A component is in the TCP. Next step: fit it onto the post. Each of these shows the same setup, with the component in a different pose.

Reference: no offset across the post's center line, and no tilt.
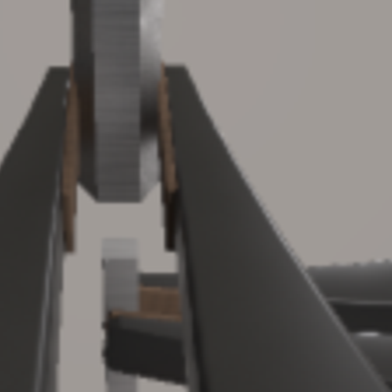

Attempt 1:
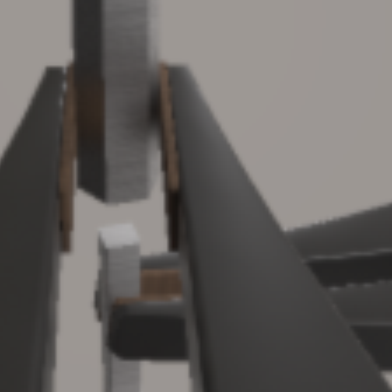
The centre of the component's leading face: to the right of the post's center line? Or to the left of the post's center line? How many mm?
right, 0.1 mm
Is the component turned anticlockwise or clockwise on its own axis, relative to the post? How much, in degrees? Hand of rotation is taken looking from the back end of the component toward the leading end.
0°
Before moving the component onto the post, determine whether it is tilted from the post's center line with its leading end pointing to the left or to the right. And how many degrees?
0°
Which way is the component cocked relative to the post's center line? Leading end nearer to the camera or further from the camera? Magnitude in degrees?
0°

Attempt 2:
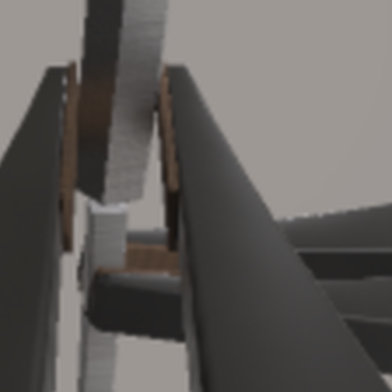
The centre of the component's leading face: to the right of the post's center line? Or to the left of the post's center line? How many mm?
right, 0.2 mm
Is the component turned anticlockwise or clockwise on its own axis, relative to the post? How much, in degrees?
anticlockwise, 10°
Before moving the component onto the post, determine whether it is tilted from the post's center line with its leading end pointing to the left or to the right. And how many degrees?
left, 2°
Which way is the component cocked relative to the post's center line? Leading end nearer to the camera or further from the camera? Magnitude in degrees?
further, 5°

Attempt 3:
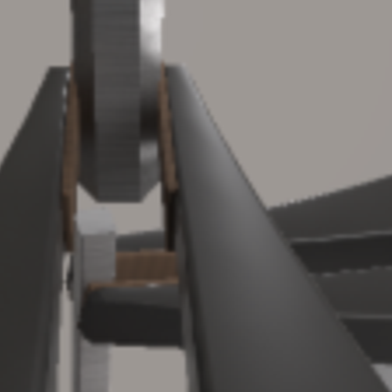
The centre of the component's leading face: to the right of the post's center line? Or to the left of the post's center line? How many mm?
right, 3.9 mm
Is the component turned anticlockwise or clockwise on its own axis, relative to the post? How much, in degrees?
clockwise, 14°
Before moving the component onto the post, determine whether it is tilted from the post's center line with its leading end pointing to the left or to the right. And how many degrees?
right, 3°
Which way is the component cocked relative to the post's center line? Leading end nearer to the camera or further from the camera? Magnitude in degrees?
nearer, 6°

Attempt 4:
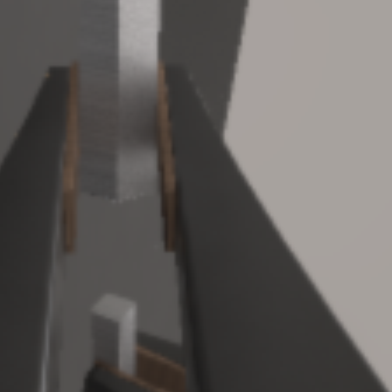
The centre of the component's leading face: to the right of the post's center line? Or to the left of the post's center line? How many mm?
right, 1.0 mm
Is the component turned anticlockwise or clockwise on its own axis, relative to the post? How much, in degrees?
clockwise, 1°
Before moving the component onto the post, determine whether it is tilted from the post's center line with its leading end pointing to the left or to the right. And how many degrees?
left, 1°
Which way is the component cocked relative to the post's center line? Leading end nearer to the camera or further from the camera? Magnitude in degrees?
nearer, 10°

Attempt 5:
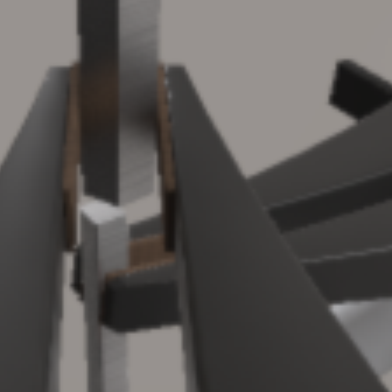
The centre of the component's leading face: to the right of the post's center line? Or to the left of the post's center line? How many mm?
right, 2.6 mm
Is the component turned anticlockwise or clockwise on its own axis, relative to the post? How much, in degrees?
anticlockwise, 1°
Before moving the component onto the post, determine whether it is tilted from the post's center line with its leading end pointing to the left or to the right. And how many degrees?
left, 1°
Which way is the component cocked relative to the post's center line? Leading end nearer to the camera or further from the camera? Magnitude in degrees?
further, 9°

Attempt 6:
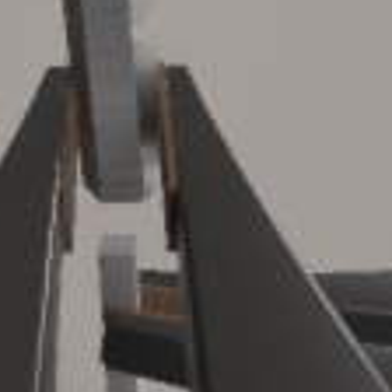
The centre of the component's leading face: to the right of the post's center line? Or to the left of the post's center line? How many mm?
right, 1.6 mm
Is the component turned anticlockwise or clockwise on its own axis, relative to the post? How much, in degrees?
anticlockwise, 5°
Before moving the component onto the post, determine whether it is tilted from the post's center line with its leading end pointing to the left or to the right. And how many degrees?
right, 2°
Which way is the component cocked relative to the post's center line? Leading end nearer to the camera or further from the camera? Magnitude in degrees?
nearer, 1°

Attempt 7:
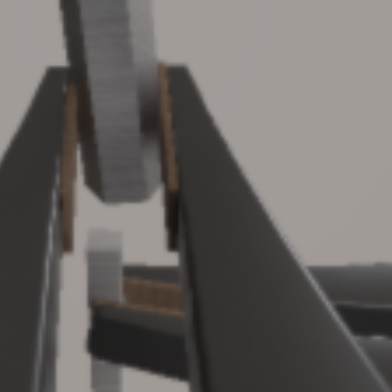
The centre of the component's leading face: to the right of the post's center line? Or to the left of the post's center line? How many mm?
right, 4.1 mm
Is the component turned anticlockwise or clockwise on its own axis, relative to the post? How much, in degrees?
anticlockwise, 4°
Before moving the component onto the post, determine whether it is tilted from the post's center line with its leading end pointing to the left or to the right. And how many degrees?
right, 5°
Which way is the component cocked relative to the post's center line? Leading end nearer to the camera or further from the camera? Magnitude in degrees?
further, 3°
